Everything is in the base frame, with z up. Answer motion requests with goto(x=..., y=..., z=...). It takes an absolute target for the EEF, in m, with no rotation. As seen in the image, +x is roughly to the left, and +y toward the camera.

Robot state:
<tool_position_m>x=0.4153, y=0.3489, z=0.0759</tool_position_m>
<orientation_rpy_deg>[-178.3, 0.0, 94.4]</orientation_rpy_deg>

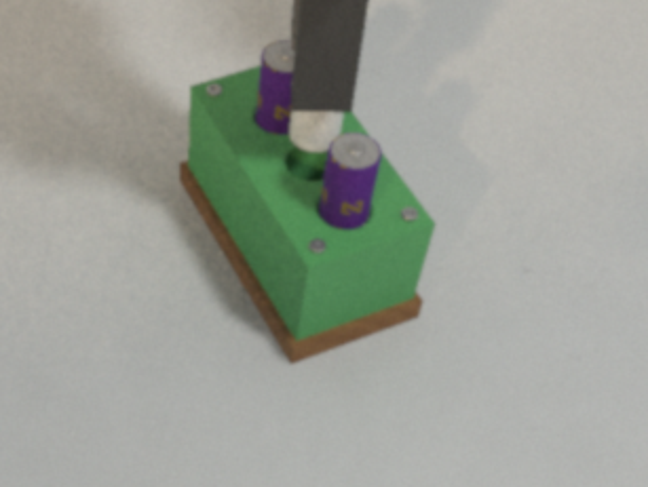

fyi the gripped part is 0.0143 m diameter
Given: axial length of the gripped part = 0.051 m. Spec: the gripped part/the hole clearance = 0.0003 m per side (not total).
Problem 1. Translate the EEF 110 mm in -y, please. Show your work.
Now at x=0.4153, y=0.3489, z=0.0759
Move by x=0.0000, y=-0.1100, z=0.0000
x: 0.4153 + 0.0000 = 0.4153
y: 0.3489 - 0.1100 = 0.2389
z: 0.0759 + 0.0000 = 0.0759
=> goto(x=0.4153, y=0.2389, z=0.0759)

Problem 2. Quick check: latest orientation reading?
[-178.3, 0.0, 94.4]
